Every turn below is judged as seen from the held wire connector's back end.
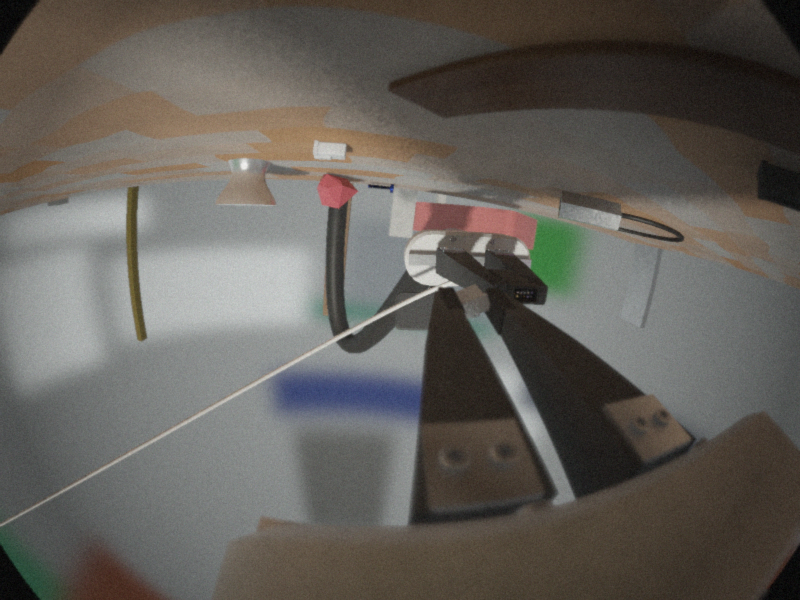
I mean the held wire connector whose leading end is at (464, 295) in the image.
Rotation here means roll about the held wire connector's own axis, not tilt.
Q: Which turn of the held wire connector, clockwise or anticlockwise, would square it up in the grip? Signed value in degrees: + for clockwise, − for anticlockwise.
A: 23
